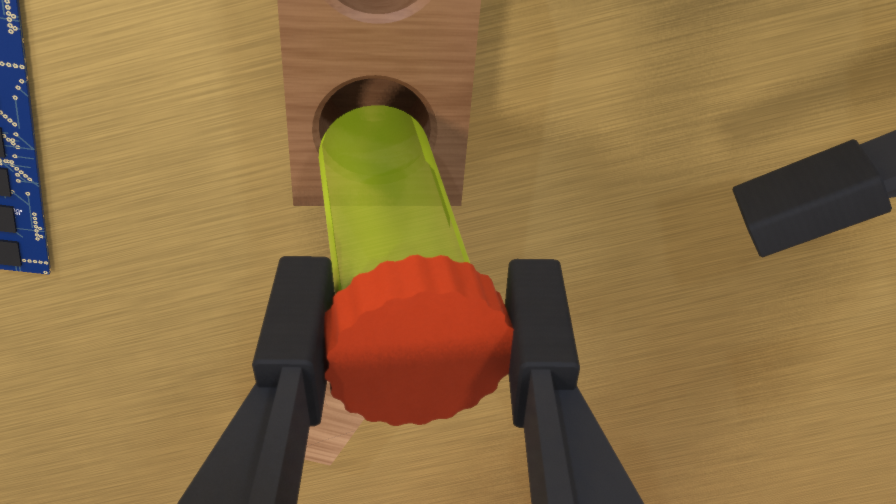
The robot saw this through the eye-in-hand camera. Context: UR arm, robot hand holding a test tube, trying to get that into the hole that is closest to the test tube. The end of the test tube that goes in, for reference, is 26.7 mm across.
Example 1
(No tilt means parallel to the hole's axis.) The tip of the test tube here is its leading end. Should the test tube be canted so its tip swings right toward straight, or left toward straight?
Right

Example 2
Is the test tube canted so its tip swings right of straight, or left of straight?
Left

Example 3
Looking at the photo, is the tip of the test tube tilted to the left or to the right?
To the left.
